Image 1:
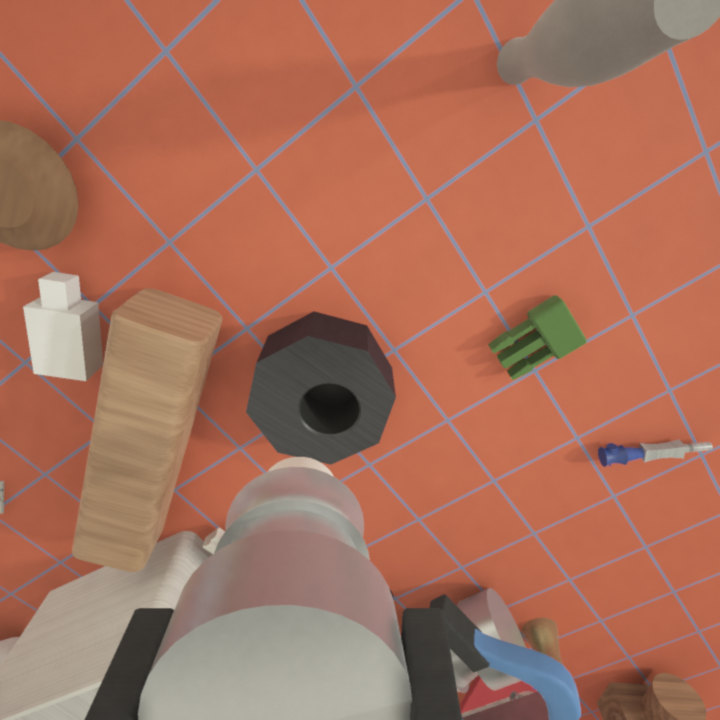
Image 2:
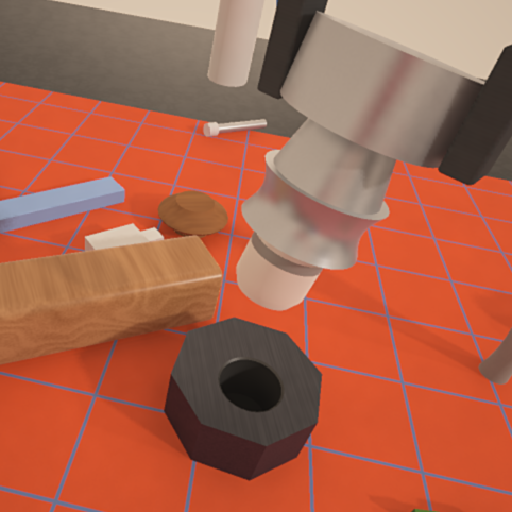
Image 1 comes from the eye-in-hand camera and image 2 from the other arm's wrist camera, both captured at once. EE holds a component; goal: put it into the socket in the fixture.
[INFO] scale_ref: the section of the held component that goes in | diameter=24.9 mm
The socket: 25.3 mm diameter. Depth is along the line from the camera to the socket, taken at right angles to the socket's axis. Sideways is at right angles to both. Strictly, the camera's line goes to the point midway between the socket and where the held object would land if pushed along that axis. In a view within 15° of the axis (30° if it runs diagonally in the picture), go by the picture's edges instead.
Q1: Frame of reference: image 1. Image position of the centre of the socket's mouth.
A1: (329, 410)
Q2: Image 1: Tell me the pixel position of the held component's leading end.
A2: (299, 484)
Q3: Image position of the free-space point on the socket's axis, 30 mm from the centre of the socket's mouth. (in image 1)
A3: (324, 455)
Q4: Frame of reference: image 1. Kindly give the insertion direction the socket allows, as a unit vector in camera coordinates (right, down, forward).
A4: [0.00, -0.45, 0.89]
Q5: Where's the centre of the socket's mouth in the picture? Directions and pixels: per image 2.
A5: (251, 383)
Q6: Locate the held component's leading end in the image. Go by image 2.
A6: (264, 289)
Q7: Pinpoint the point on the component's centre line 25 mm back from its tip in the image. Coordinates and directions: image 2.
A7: (299, 230)
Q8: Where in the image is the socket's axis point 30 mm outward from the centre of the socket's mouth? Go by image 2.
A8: (270, 333)
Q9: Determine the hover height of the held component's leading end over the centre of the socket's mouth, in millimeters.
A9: 45.7
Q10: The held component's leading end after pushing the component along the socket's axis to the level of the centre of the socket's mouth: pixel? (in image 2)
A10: (236, 371)
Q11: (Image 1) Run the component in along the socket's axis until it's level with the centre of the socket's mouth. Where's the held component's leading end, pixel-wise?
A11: (311, 410)
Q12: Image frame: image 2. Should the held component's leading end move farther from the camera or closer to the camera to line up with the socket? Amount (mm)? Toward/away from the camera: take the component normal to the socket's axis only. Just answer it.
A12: 3.0 mm closer
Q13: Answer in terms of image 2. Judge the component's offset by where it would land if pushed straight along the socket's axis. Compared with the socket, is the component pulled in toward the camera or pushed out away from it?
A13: Pushed out
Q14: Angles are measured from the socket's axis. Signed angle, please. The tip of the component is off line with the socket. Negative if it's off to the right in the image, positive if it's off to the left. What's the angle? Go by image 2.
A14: 9.1°
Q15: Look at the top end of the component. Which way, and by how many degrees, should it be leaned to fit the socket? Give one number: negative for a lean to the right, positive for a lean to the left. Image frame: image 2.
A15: +9.1°
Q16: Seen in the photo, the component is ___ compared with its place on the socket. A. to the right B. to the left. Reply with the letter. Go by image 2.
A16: B
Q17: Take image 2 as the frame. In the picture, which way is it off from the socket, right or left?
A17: left
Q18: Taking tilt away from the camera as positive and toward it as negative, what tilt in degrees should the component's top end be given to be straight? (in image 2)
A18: -9.3°
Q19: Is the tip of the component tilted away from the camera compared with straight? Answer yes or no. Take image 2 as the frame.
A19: no
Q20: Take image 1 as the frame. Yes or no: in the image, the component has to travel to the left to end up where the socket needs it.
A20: No
